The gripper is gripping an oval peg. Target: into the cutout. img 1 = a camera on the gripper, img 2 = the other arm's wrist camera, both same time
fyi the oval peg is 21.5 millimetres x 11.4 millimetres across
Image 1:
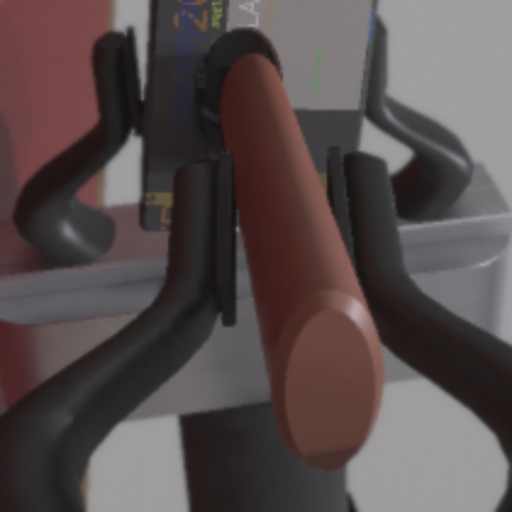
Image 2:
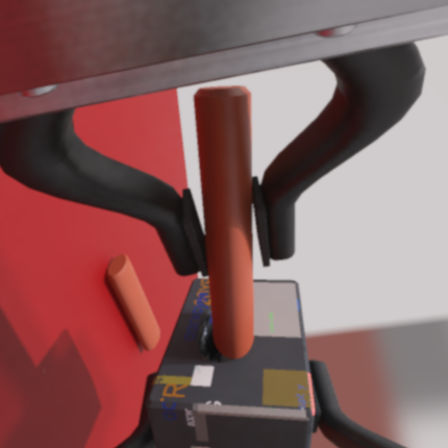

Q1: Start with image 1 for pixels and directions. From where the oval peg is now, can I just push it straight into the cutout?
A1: No. Turn the oval peg 8° clockwise, as seen from its rear end. Move the oval peg 2.2 mm left and 2.9 mm to the near side. Then guide it straight in.
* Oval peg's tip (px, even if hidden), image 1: [253, 109]
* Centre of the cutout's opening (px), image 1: [236, 97]
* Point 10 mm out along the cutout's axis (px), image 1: [243, 124]
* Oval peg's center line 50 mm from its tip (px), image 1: [307, 307]
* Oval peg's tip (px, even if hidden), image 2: [233, 334]
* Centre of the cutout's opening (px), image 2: [223, 329]
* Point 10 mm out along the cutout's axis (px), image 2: [222, 301]
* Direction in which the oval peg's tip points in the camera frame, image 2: [0.04, 0.87, 0.49]
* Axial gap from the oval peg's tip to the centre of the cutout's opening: 0.1 mm
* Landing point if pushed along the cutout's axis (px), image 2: [233, 335]
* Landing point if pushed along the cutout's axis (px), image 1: [253, 108]
